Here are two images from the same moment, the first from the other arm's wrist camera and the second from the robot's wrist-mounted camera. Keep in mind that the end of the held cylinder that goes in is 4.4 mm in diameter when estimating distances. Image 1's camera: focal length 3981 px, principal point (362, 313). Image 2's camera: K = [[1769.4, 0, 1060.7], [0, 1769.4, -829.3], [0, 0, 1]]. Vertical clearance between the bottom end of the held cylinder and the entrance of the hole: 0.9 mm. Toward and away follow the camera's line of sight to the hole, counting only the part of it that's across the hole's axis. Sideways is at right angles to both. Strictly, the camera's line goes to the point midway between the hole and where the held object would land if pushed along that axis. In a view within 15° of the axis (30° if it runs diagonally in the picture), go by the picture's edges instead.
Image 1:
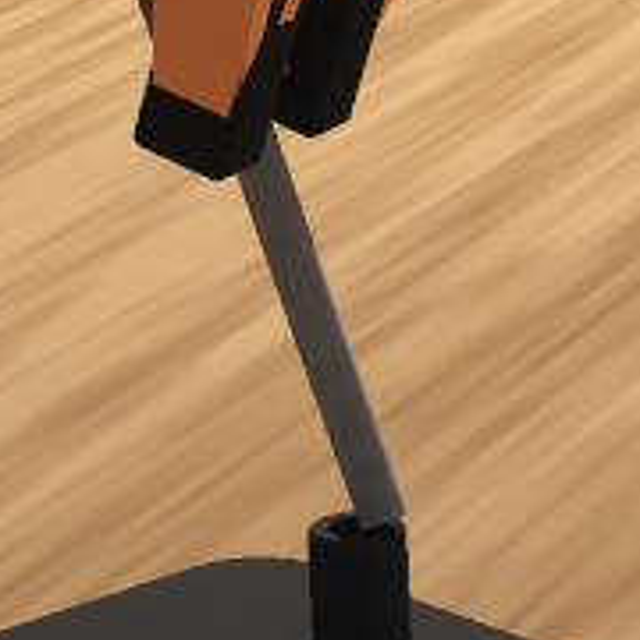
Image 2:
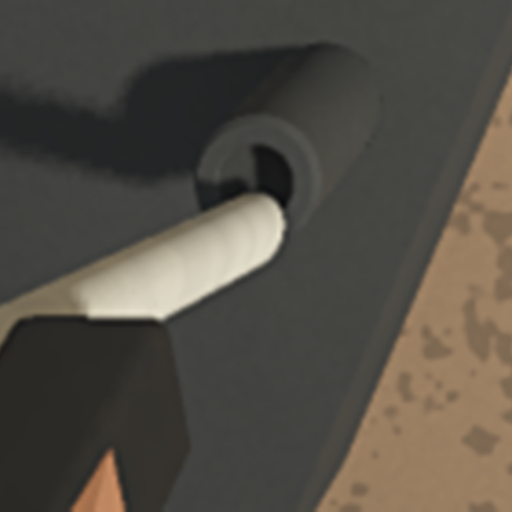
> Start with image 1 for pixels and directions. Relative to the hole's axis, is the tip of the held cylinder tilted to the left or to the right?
right

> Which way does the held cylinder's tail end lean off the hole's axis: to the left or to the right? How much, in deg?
left, 16°

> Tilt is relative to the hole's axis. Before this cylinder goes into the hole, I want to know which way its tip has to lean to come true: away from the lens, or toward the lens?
Away from the lens

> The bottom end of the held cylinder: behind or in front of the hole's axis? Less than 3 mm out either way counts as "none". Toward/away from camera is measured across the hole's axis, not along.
none

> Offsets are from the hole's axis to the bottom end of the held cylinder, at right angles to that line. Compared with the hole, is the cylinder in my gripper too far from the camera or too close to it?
It's too close to the camera.
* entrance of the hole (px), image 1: (356, 525)
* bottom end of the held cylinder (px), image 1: (384, 519)
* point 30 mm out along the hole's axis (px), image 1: (340, 190)
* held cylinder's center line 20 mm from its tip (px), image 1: (307, 301)
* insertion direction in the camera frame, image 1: [0.05, 0.96, 0.28]
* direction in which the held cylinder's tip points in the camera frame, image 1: [0.33, 0.94, 0.11]
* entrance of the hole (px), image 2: (254, 183)
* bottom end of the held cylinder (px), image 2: (249, 231)
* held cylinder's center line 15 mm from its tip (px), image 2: (139, 286)
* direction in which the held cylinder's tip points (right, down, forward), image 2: [-0.01, 0.35, 0.94]
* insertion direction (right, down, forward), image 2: [0.02, 0.02, 1.00]
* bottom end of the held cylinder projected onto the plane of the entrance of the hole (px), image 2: (255, 223)
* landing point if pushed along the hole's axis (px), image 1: (384, 528)
